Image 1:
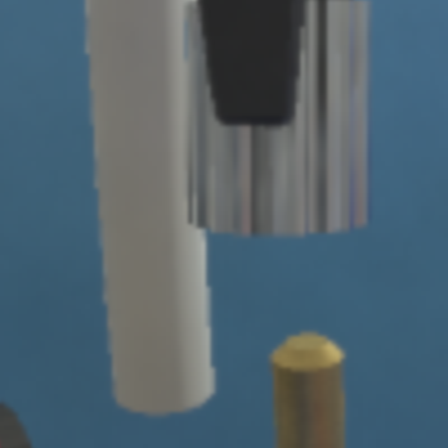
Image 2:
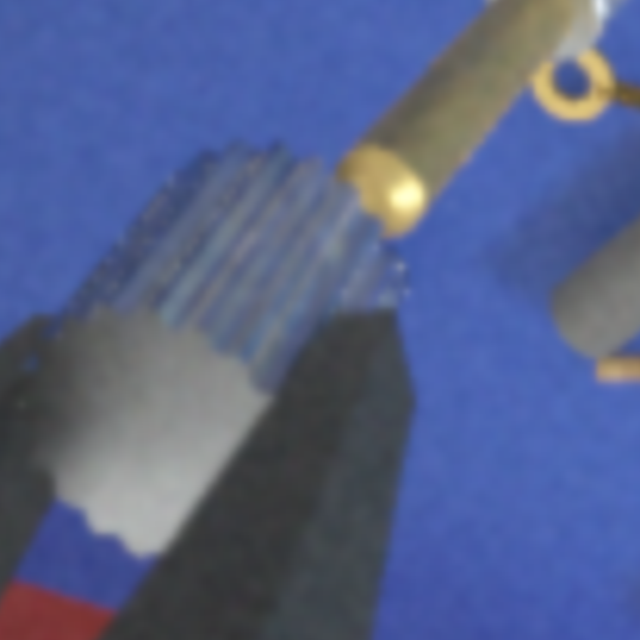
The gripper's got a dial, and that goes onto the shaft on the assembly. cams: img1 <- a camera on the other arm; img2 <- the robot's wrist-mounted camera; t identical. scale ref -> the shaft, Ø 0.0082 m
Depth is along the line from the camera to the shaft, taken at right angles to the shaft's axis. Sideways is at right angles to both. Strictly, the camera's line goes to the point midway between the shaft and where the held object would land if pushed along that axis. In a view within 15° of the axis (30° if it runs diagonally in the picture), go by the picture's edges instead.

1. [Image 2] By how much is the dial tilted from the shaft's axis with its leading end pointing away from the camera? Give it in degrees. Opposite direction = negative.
+5
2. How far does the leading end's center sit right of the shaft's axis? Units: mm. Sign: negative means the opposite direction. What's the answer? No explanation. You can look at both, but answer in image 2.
-2.6
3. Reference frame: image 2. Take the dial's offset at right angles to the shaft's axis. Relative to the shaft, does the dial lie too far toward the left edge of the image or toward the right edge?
It lies too far toward the left edge.
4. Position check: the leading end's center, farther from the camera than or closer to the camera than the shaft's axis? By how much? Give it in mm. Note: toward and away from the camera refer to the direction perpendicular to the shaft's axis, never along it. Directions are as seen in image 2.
0.9 mm closer
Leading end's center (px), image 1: [278, 220]
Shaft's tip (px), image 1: [306, 341]
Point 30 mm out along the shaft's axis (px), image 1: [298, 79]
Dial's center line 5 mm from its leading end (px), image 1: [278, 175]
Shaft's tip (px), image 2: [368, 202]
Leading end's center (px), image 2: [273, 260]
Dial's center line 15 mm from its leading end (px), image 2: [202, 367]
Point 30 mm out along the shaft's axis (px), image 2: [199, 402]
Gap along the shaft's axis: 14.5 mm
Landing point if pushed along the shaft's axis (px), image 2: [350, 174]
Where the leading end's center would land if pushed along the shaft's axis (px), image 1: [283, 343]
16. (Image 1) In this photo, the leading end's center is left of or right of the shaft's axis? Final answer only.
Left
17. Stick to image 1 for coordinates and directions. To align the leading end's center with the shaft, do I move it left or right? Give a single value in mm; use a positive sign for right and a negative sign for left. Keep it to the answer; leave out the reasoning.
+2.7
